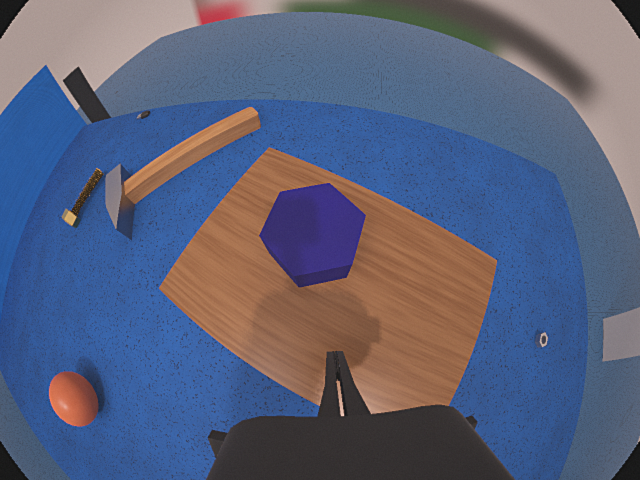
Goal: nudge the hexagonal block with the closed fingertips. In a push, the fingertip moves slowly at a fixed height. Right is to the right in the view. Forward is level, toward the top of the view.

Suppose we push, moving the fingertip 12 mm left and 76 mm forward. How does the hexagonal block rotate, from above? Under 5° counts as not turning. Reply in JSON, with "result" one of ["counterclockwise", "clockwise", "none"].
{"result": "none"}

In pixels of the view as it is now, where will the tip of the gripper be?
(317, 254)

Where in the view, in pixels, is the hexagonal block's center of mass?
(313, 235)

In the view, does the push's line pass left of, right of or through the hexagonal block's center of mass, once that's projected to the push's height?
Through it
